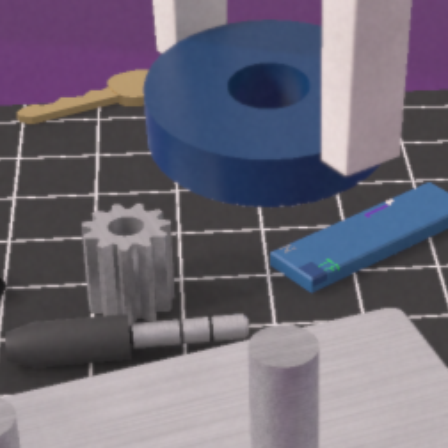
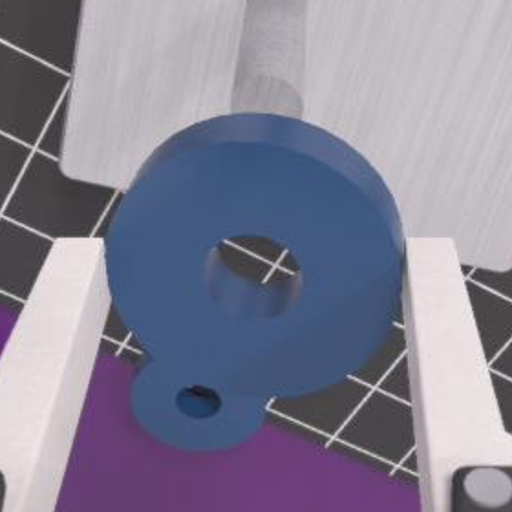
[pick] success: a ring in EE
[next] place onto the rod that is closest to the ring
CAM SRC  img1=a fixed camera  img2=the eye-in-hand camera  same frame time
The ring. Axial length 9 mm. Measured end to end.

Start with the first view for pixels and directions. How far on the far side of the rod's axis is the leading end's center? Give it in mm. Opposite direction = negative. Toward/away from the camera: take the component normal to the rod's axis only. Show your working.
The first view: leading end at [270, 133], rod at [283, 345]
The second view: leading end at [262, 242], rod at [266, 108]
Let g be the gap along the axis, d the offset away from the first view's camera, and s the offset to the right in the first view
s ≈ -1.9 mm
In the first view it looks 34.5 mm out along the axis: 0.8 g + 0.59 d = 34.5
In the second view it looks 1.3 mm across the axis (right is positive): 0.88 d - 0.48 s = 1.3
Solving: g = 42.8 mm, d = 0.4 mm
Final answer: 0.4

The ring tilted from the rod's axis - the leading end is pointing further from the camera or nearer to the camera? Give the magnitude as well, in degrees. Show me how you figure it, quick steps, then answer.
Leading end at [270, 133]
10 mm back along its center line: [268, 82]
If it were straight, that would be at [269, 78]
The difference has a component of 3.5 px nearer to the camera
At about 2.87 px/mm, that's 3.5 / 2.87 = 1.2 mm
Its rear end leans asin(1.2 / 10) = 7° that way, so its leading end points further from the camera
Final answer: further, 7°
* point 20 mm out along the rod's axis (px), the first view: [282, 251]
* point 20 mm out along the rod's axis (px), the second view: [260, 168]
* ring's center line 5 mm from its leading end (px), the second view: [256, 261]
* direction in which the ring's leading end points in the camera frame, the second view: [0.09, -0.48, 0.87]
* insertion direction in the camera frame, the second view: [0.00, -0.55, 0.84]
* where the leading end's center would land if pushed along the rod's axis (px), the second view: [274, 102]
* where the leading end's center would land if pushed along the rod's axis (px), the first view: [273, 344]

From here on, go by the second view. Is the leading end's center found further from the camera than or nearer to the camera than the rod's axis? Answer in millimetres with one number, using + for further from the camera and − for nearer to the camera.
-1.4

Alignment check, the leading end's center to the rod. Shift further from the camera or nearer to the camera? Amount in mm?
further, 1.4 mm
